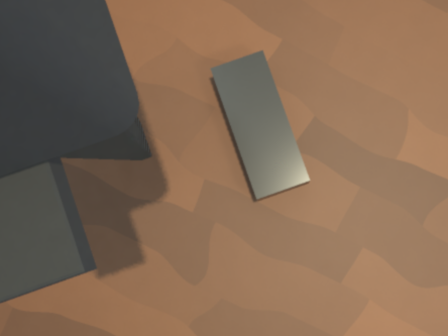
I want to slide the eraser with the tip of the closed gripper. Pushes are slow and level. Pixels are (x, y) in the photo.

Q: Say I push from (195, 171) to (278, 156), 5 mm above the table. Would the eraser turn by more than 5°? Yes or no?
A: Yes
